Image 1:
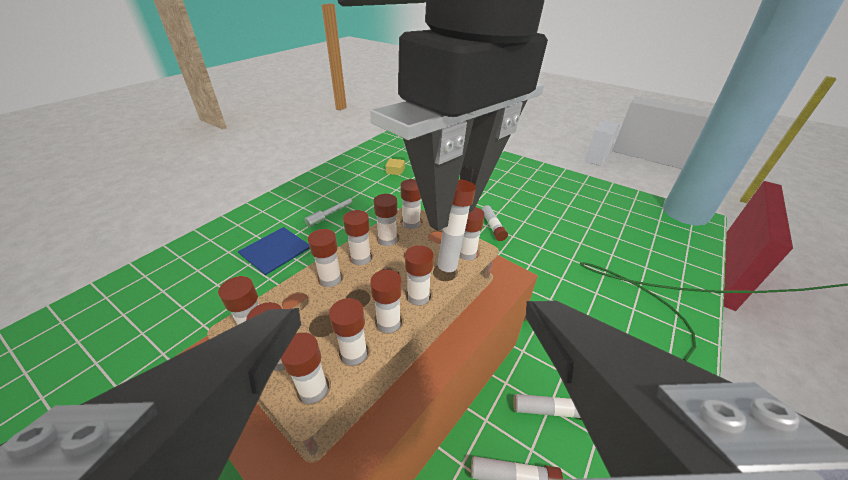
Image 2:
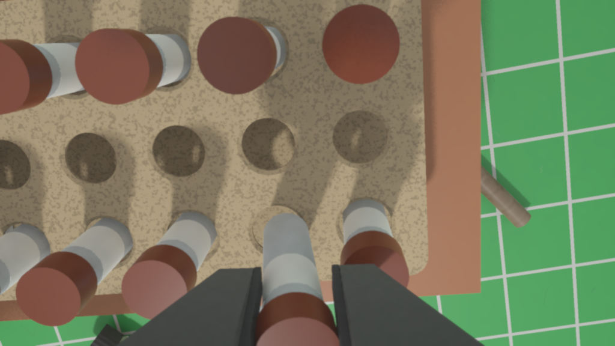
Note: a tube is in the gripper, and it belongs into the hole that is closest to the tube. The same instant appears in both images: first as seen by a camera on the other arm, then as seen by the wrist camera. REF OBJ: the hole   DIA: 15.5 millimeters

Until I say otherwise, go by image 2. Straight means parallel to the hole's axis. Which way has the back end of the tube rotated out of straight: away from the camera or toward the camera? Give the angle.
Toward the camera, 2°
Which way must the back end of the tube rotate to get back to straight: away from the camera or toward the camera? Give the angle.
Away from the camera, 2°
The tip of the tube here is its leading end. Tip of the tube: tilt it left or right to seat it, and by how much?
Right by 7°
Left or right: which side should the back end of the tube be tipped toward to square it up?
Left
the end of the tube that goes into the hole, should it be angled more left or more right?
right
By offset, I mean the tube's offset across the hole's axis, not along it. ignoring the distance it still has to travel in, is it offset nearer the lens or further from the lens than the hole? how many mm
nearer the lens, 1 mm
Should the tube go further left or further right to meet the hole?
left
